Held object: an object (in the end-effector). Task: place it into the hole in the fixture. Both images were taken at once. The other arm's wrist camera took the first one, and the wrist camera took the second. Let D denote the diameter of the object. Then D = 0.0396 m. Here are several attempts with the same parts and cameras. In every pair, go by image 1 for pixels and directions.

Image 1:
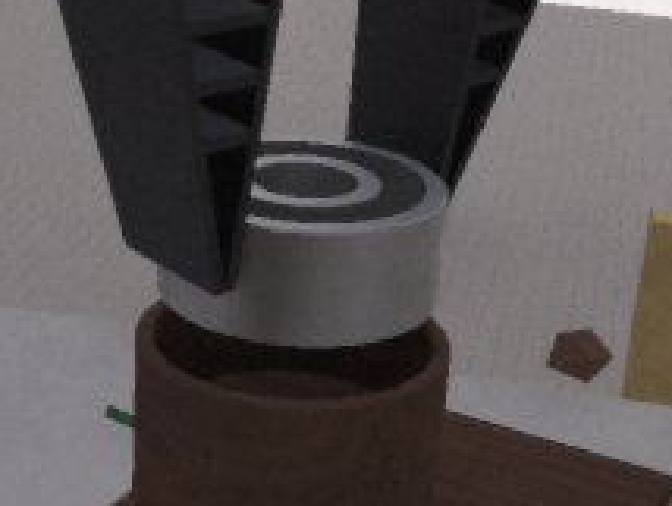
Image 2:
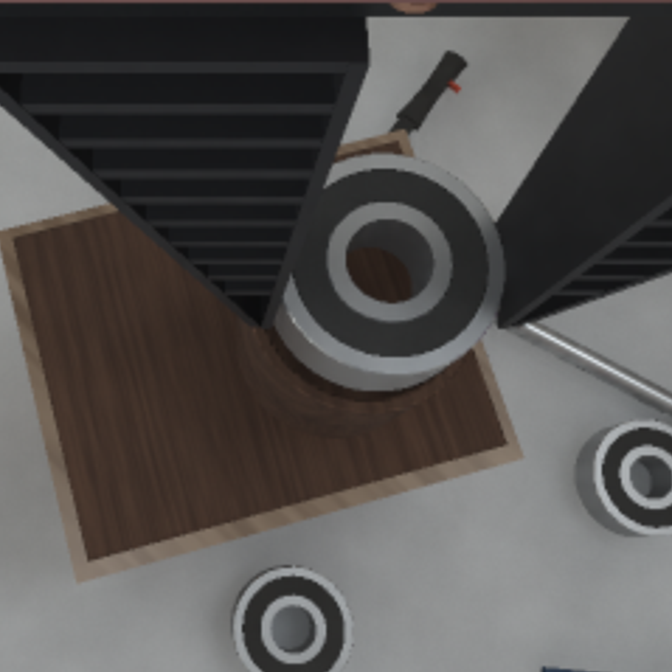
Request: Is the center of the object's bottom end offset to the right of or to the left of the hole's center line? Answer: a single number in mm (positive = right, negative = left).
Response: 0
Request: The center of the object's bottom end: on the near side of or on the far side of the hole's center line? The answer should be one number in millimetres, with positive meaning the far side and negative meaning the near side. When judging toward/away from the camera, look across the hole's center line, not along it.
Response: 0
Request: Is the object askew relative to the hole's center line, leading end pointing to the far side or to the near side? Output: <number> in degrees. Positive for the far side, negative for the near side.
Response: 0
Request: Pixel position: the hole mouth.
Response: [294, 333]
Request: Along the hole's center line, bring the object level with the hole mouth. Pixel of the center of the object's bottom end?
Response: [294, 333]
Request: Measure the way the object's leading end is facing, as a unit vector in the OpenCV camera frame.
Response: [-0.07, 0.92, 0.40]

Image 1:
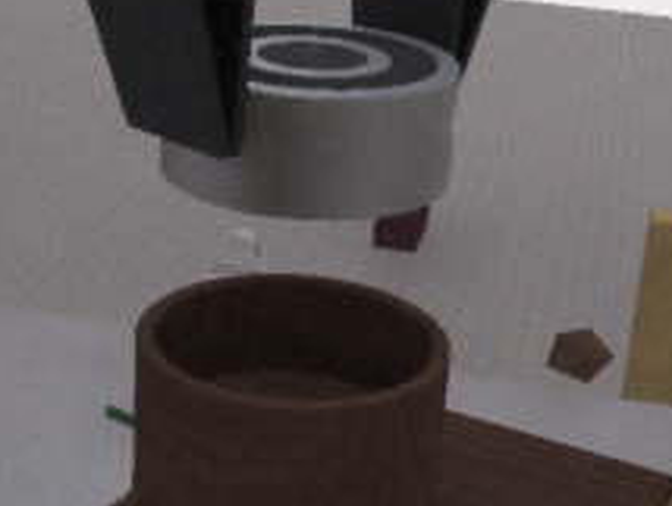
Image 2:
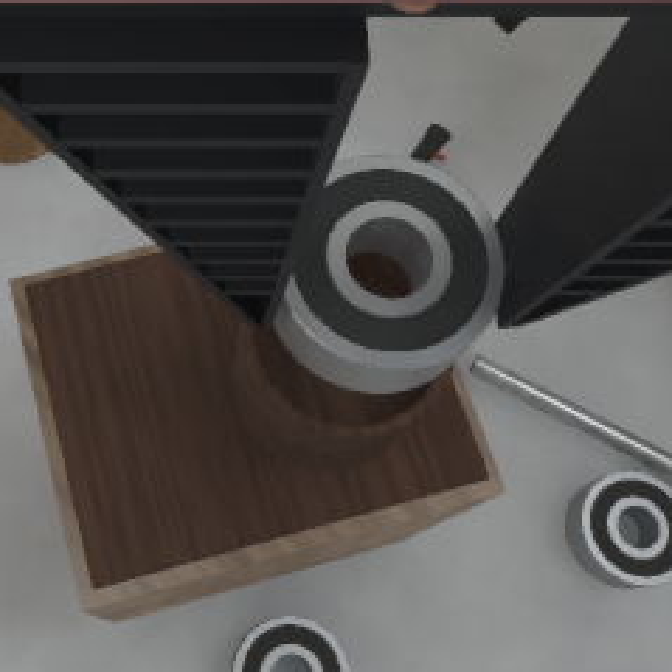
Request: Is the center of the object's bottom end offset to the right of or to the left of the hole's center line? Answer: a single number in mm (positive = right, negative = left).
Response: 0
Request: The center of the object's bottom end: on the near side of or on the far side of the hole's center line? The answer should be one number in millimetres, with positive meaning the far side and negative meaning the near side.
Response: 0
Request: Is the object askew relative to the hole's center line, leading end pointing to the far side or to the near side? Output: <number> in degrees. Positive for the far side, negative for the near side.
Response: 0
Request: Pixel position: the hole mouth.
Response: [294, 333]
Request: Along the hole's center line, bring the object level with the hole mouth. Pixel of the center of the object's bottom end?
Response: [294, 333]
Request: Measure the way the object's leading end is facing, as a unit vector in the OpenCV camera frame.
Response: [-0.07, 0.92, 0.39]

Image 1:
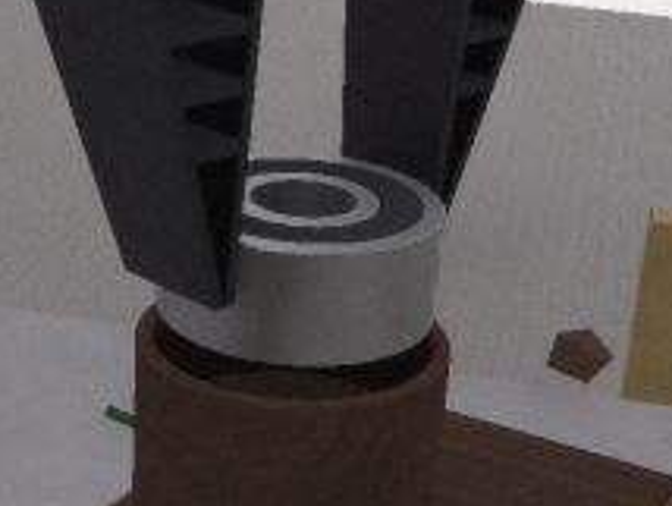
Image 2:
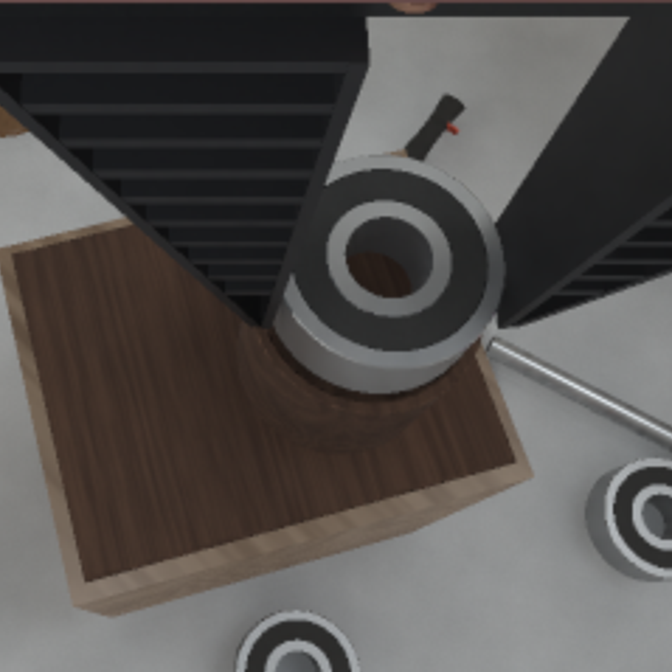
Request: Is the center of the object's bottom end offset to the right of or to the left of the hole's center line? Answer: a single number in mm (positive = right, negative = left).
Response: 0
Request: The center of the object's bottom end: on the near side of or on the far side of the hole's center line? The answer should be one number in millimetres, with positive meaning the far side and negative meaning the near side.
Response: 0
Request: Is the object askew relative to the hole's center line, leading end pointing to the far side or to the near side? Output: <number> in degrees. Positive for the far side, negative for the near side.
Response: 0
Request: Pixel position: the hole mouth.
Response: [294, 333]
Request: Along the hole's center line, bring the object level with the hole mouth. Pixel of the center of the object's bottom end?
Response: [293, 333]
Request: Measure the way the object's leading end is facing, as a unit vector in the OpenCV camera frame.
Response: [-0.08, 0.91, 0.40]

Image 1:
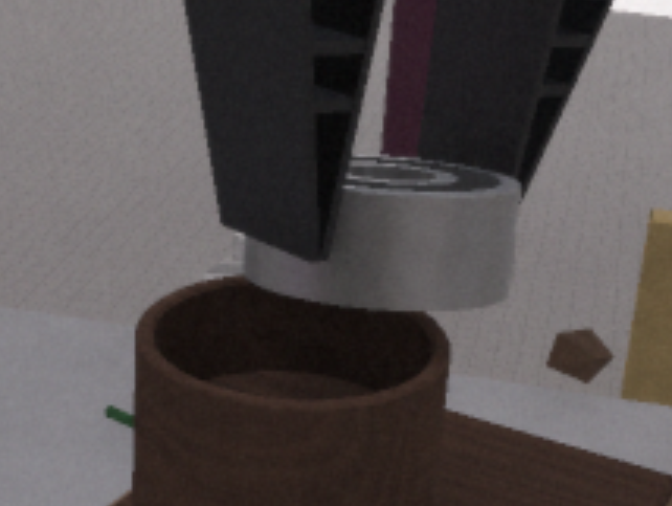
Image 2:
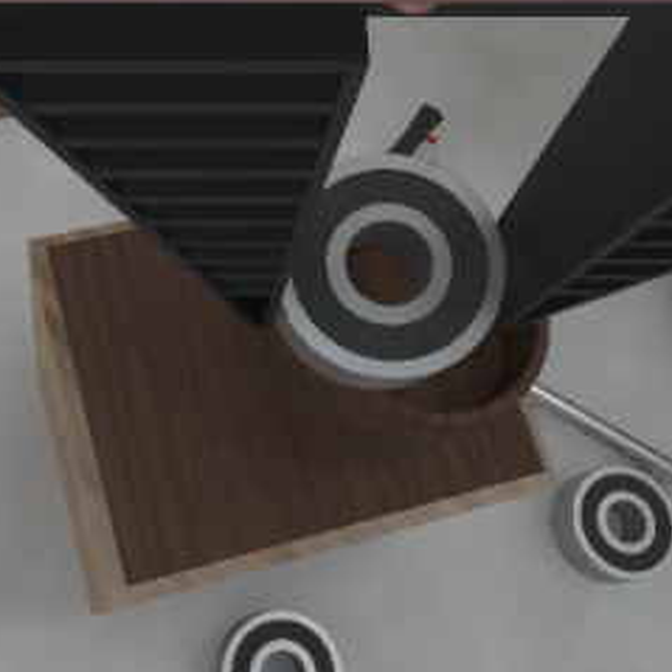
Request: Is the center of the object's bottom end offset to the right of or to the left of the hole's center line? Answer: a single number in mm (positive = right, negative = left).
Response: +11
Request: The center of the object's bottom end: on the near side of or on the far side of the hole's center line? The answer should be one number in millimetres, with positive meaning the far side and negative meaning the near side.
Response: +9
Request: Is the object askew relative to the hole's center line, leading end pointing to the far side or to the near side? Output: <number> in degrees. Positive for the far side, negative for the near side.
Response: -11
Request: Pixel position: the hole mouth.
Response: [294, 333]
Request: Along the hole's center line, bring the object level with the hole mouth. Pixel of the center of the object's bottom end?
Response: [373, 312]
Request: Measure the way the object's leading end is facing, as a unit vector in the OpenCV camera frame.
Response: [-0.08, 0.97, 0.21]

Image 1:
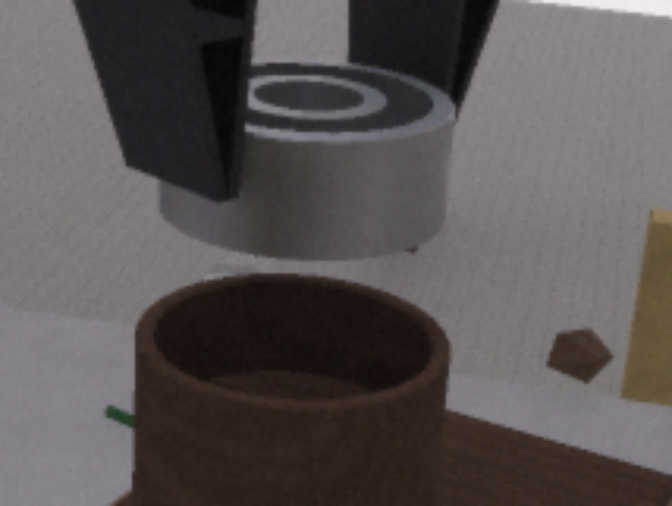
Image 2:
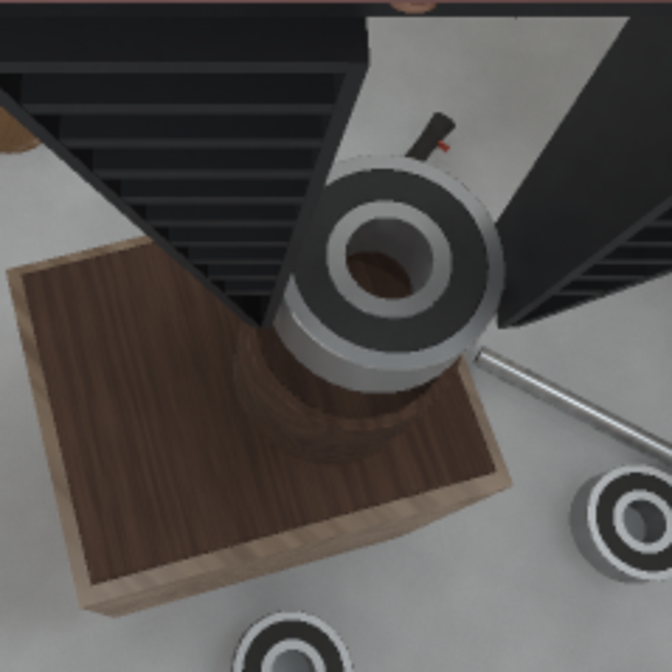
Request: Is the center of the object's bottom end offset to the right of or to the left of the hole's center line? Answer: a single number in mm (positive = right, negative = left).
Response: 0
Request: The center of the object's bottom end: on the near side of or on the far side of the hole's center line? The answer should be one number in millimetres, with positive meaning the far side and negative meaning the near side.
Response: 0
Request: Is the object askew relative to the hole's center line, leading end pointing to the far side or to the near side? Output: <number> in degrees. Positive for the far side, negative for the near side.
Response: 0
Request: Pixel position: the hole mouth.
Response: [294, 333]
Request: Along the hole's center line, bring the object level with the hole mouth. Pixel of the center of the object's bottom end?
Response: [294, 333]
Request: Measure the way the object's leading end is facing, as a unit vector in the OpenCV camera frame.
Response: [-0.06, 0.92, 0.39]

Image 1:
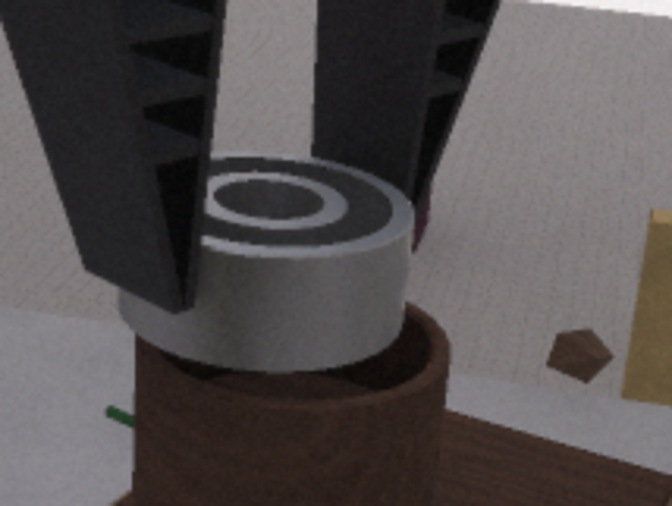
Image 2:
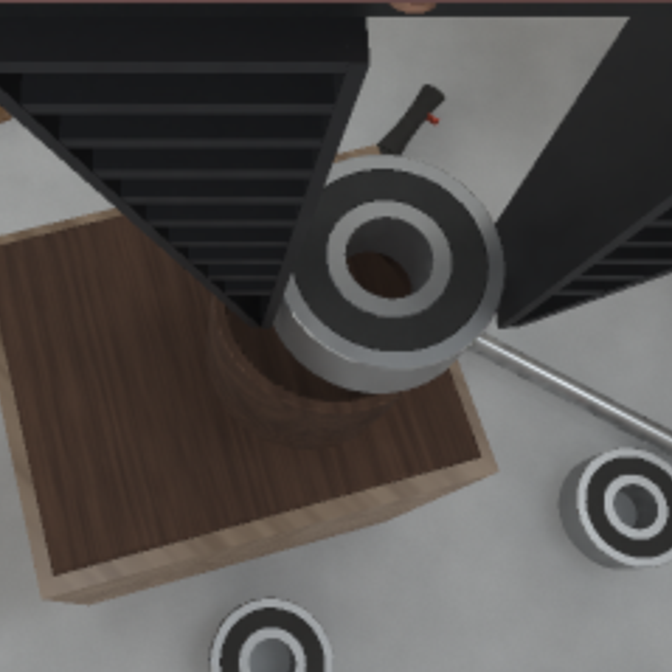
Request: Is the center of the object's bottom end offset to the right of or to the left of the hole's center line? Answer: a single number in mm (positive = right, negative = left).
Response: -5
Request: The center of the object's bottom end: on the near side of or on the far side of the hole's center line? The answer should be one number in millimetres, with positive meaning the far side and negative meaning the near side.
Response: -5
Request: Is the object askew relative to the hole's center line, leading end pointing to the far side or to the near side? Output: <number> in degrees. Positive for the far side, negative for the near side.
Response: +1
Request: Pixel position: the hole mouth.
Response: [294, 333]
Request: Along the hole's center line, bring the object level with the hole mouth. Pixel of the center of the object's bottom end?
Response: [258, 345]
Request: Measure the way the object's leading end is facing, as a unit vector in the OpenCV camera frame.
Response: [-0.09, 0.91, 0.40]
